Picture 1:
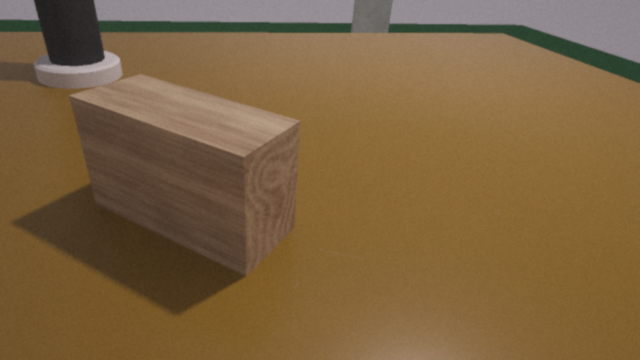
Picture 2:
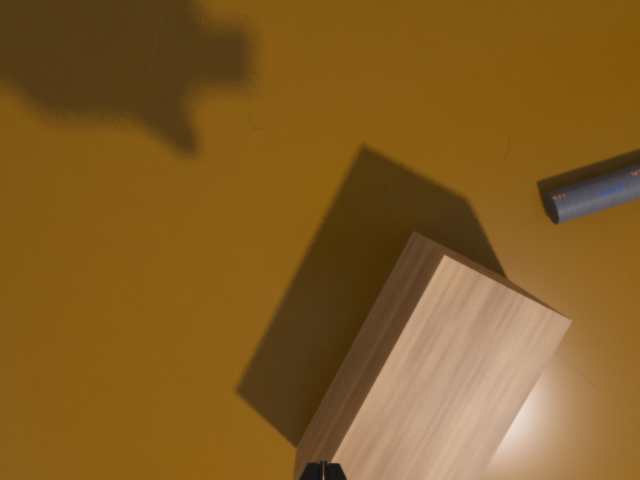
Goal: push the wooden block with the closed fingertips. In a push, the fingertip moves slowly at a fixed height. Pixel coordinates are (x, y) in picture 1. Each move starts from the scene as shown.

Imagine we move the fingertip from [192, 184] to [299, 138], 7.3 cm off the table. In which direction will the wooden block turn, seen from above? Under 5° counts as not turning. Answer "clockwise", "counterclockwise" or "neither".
counterclockwise

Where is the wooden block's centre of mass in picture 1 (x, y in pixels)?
[189, 166]

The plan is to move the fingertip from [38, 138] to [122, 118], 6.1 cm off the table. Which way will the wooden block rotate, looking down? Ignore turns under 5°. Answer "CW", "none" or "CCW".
CW
